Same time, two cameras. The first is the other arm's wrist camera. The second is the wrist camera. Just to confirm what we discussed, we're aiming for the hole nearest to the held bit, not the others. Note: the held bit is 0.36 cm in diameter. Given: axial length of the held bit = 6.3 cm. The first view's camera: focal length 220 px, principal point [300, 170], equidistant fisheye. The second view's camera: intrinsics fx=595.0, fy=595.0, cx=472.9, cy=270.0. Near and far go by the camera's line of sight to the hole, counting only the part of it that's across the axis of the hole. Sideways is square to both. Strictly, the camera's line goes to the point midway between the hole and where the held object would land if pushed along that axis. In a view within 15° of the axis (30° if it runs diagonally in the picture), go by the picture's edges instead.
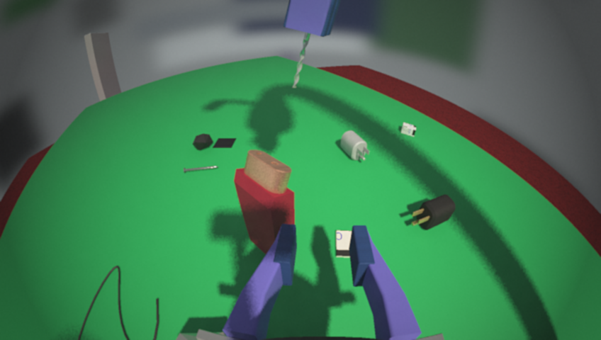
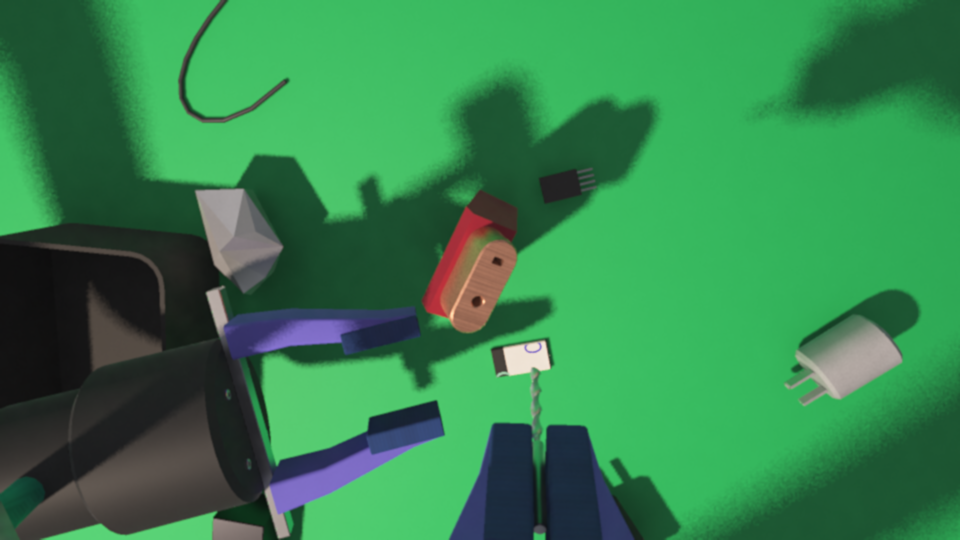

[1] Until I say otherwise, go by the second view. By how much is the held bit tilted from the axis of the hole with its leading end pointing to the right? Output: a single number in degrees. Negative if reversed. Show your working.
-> Leading end at [535, 369]
50 mm back along its center line: [538, 486]
If it were straight, that would be at [612, 472]
The difference has a component of 67.7 px to the left
At about 3.97 px/mm, that's 67.7 / 3.97 = 17.1 mm
Its rear end leans asin(17.1 / 50) = 20° that way, so its leading end points to the right
Final answer: 20
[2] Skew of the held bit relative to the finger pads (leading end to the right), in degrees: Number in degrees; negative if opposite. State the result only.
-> 0
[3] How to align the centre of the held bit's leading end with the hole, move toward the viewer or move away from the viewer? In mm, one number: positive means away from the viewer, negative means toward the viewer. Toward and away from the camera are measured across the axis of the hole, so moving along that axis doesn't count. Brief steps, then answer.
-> The second view: leading end at [535, 369], hole at [477, 301]
The first view: leading end at [294, 87], hole at [274, 163]
Let g be the gap along the axis, d the offset away from the second view's camera, and s the offset to the right in the second view
s ≈ 2.4 mm
In the second view it looks 29.1 mm out along the axis: 0.52 g + 0.86 d - 0.01 s = 29.1
In the first view it looks 54.3 mm out along the axis: 0.94 g + 0.1 d + 0.32 s = 54.3
Solving: g = 57.0 mm, d = -0.6 mm
Final answer: 0.6
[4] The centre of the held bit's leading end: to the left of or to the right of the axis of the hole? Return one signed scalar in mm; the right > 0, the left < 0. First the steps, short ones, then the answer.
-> Leading end at [535, 369], hole at [477, 301]
Gap along the axis ≈ 56.9 mm
Pushed straight in, it lands at [481, 297]
Its miss has a component of 5.7 px to the right
Scale that way ≈ 2.43 px/mm
Offset = 5.7 / 2.43 = 2.3 mm
Final answer: 2.3
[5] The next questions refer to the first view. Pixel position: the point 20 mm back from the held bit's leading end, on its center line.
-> [300, 60]
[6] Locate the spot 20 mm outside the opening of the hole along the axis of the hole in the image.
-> [281, 137]
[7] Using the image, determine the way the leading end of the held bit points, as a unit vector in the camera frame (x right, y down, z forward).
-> [-0.23, 0.71, 0.66]
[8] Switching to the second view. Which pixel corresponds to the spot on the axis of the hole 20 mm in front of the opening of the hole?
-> [493, 323]
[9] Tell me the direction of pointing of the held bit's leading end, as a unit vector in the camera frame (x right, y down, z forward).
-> [0.08, -0.44, 0.90]
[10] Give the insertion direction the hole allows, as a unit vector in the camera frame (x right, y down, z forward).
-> [-0.30, -0.37, 0.88]
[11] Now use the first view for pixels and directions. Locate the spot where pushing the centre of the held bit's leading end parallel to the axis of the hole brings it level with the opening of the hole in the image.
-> [273, 161]
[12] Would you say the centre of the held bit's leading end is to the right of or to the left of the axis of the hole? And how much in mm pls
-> 1.1 mm left
